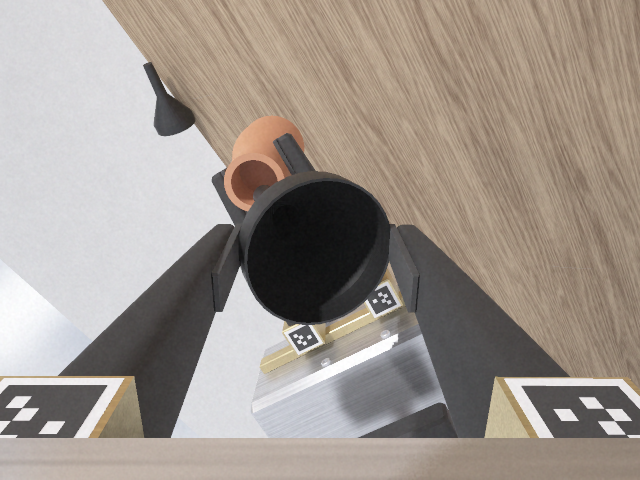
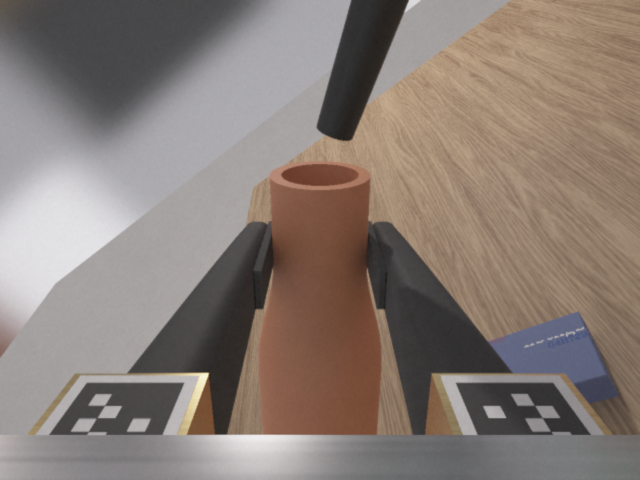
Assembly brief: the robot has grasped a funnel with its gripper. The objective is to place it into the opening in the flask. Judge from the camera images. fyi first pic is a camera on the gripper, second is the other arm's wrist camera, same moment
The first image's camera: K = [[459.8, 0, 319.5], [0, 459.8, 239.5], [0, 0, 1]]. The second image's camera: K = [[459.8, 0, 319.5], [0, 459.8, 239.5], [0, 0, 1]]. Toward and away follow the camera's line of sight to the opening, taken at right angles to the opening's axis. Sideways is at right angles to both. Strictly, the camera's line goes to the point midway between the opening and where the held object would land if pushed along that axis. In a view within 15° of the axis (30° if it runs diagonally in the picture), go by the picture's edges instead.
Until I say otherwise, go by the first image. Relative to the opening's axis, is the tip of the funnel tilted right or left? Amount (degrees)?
left, 17°
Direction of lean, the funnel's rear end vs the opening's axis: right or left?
right
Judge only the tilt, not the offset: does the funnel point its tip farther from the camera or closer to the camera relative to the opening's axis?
farther
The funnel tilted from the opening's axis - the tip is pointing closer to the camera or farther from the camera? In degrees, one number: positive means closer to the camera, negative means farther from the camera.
-9
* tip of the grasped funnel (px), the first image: (264, 195)
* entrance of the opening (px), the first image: (254, 183)
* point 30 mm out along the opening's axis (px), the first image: (244, 201)
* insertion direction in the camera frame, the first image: [-0.01, -0.36, 0.93]
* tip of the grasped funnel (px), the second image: (334, 132)
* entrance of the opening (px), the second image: (319, 174)
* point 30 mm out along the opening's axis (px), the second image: (319, 55)
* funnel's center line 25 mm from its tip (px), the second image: (369, 29)
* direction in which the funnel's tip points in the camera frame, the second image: [-0.30, 0.79, 0.53]
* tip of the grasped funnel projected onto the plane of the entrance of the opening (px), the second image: (334, 179)
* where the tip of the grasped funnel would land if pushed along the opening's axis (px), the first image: (267, 188)
